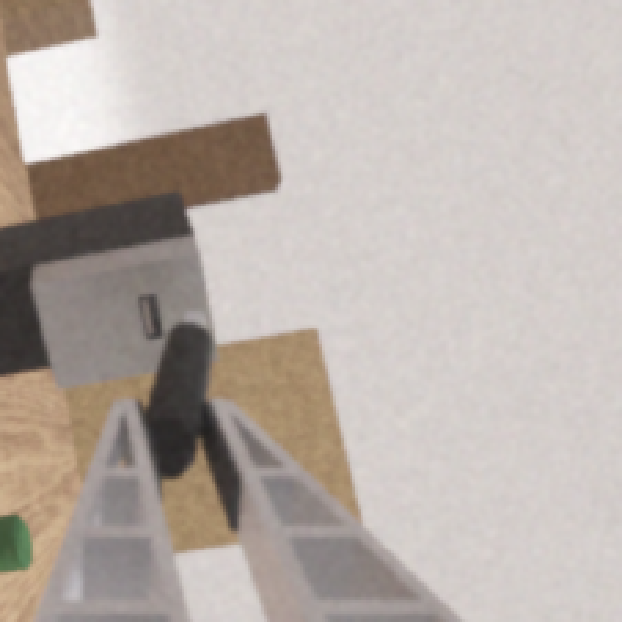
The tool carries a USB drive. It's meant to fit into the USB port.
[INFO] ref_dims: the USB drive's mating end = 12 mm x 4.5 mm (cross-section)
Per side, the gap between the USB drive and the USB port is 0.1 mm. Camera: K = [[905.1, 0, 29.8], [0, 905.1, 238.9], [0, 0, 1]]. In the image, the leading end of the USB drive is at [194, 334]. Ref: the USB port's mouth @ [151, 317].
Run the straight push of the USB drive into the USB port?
Not yet. Tilt the USB drive's back end 12.0 degrees right, pivoting on its tip. Turn it 12.9 degrees counterclockwise, as seen from its back end. Shift the USB drive 9.3 mm left and 2.6 mm away from the camera. Then slide it straight in.
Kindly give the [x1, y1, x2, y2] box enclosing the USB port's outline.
[137, 293, 164, 340]
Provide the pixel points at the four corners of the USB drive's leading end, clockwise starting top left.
[185, 309], [205, 311], [202, 358], [183, 356]
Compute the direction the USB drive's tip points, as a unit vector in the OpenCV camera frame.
[0.27, -0.34, 0.90]
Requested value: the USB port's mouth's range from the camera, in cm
23.2 cm
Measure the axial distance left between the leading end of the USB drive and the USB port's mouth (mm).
20.2 mm
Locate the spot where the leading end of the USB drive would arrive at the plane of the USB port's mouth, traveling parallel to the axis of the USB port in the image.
[185, 301]
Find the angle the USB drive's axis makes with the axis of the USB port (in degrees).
12.0 degrees
